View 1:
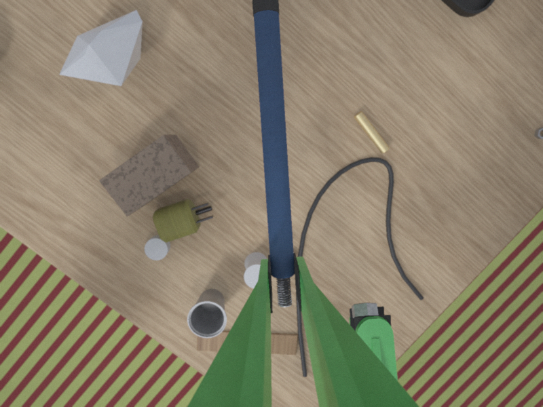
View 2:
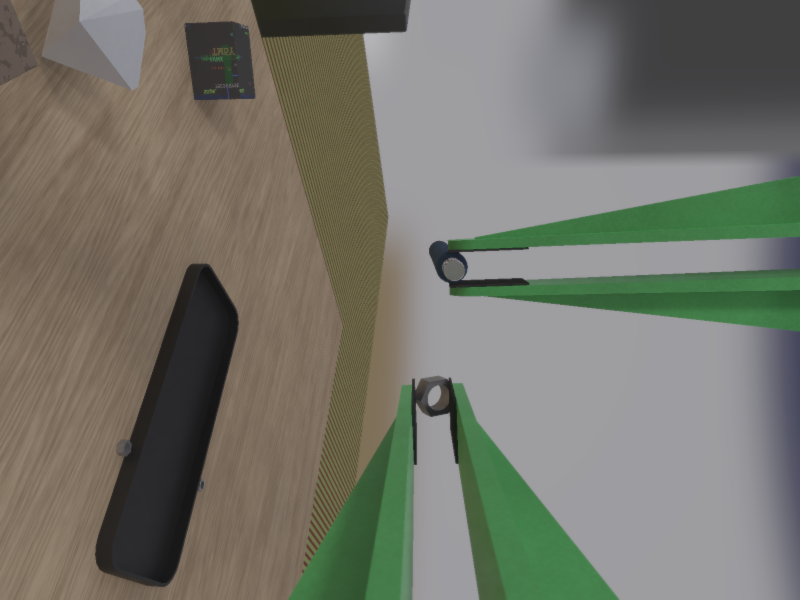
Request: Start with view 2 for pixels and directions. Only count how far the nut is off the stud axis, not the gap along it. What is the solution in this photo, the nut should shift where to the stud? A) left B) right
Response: B

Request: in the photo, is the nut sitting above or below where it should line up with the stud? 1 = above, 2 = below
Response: 2

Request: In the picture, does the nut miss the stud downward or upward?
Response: It misses downward in the picture.

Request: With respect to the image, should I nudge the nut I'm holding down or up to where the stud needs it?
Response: up

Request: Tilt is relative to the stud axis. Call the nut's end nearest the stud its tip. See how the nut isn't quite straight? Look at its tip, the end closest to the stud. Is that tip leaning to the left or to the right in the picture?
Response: Left

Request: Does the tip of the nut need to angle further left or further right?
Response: Further right
